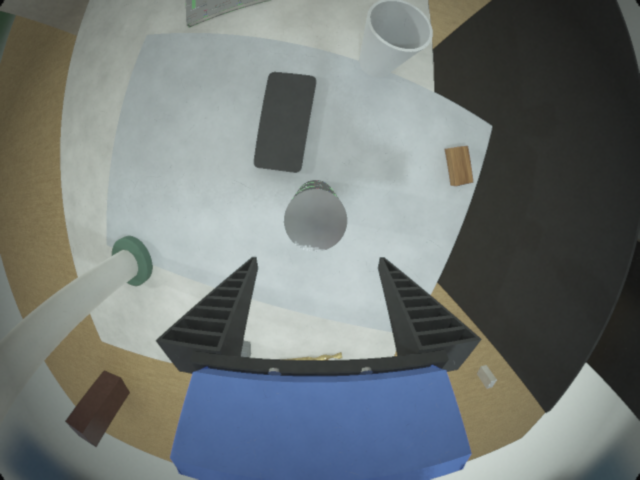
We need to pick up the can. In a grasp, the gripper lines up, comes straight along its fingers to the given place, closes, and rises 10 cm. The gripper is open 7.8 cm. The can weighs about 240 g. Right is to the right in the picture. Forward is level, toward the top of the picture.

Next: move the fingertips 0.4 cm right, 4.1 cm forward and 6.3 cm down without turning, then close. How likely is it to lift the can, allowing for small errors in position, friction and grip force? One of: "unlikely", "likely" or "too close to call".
unlikely

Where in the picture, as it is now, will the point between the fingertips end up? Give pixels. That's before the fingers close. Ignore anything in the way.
(322, 188)

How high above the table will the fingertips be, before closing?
12.5 cm
